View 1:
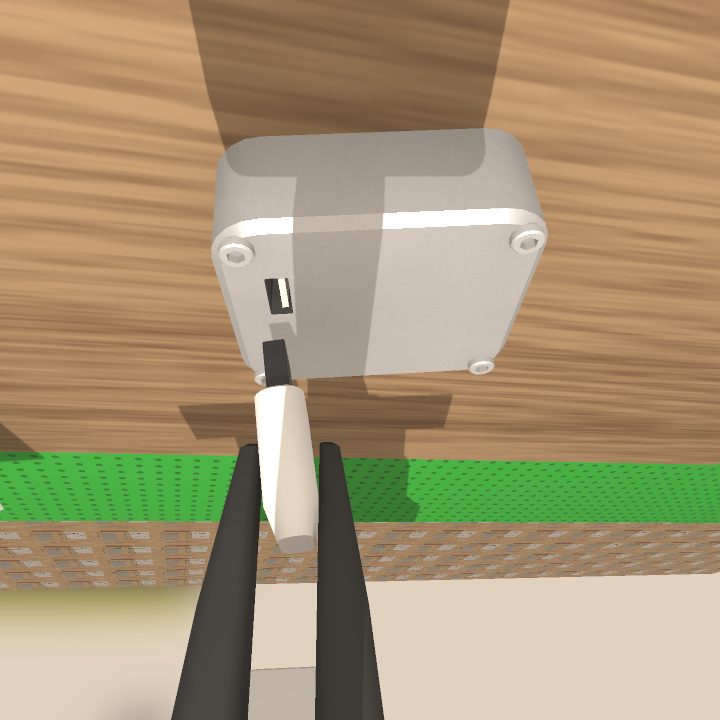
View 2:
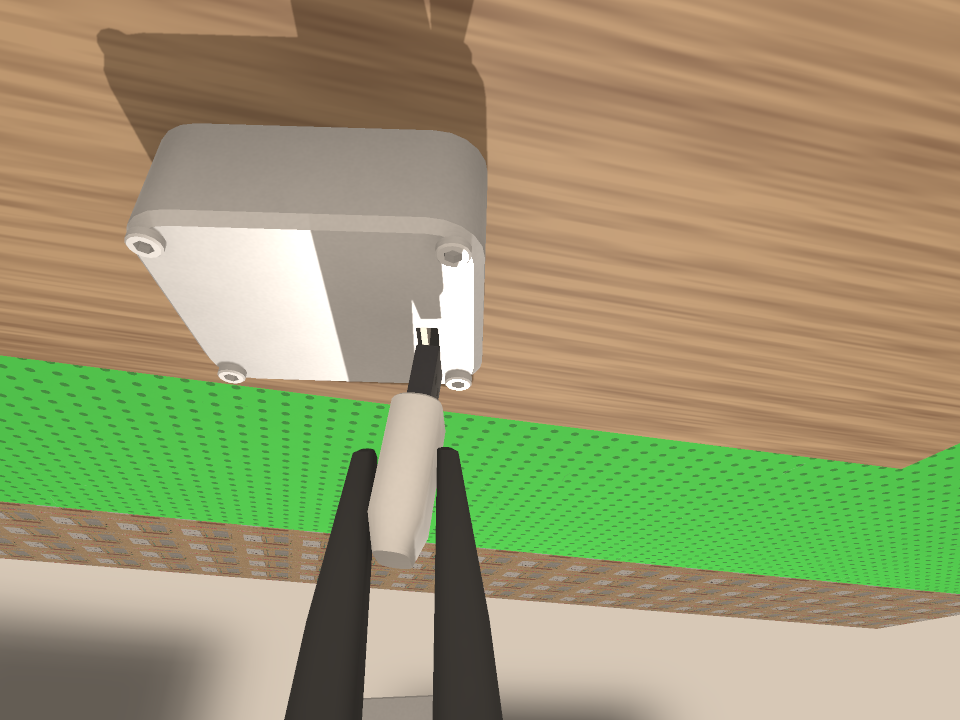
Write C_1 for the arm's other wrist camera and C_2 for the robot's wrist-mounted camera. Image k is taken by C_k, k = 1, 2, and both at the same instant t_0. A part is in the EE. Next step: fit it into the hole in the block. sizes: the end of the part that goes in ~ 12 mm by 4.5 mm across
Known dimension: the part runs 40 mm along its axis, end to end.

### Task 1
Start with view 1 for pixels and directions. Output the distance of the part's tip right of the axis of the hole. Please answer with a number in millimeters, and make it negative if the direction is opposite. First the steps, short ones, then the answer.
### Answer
Tip at (276, 354), hole at (279, 296)
Gap along the axis ≈ 9.0 mm
Pushed straight in, it lands at (276, 319)
Its miss has a component of 2.5 px left
Scale that way ≈ 4.79 px/mm
Offset = 2.5 / 4.79 = 0.5 mm
So: -0.5
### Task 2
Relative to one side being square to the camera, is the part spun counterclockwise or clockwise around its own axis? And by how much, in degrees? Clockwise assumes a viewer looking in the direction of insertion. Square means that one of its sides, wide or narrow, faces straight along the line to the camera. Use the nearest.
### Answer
counterclockwise, 4 degrees
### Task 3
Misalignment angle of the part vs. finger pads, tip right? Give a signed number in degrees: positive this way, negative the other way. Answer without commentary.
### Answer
-8
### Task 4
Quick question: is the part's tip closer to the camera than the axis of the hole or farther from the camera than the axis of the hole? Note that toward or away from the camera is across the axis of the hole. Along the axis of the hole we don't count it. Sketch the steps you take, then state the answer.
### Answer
View 1: tip at (276, 354), hole at (279, 296)
View 2: tip at (430, 360), hole at (428, 343)
Let g be the gap along the axis, d the offset away from view 1's camera, and s the offset to the right in view 1
s ≈ -0.5 mm
In view 1 it looks 12.1 mm out along the axis: 0.8 g + 0.59 d = 12.1
In view 2 it looks 3.4 mm out along the axis: 0.85 g - 0.52 d = 3.4
Solving: g = 9.0 mm, d = 8.2 mm
So: farther
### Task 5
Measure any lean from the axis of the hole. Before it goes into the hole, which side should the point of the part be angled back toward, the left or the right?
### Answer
It should be angled back toward the right.
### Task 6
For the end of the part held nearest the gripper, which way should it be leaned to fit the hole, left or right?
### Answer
left
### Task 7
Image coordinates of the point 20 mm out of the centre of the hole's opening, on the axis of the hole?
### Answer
(279, 382)
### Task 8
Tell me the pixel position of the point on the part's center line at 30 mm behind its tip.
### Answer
(291, 493)
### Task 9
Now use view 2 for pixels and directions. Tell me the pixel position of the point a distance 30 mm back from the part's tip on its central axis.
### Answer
(402, 505)
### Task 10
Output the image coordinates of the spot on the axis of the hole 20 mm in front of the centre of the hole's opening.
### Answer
(421, 427)
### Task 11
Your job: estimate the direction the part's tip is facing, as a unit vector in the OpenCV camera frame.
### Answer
[0.12, -0.86, 0.50]
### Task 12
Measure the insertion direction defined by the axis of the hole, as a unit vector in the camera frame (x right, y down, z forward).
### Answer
[0.03, -0.86, 0.51]
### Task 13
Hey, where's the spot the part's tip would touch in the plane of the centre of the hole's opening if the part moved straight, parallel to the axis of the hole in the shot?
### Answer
(433, 322)
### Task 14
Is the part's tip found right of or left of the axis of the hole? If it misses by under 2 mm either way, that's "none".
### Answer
none
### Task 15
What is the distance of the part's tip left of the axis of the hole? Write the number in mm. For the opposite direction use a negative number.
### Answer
-0.6
